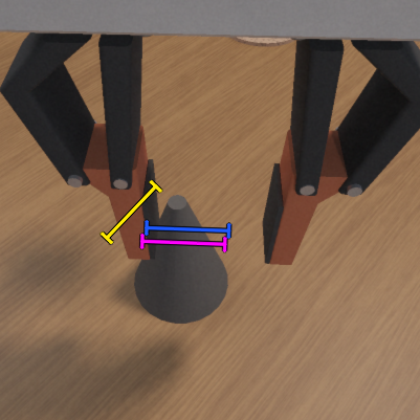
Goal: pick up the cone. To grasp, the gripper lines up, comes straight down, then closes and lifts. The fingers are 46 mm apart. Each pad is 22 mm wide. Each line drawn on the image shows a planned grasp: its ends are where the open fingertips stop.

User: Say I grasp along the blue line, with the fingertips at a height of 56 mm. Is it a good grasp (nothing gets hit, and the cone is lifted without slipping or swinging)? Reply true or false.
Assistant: true
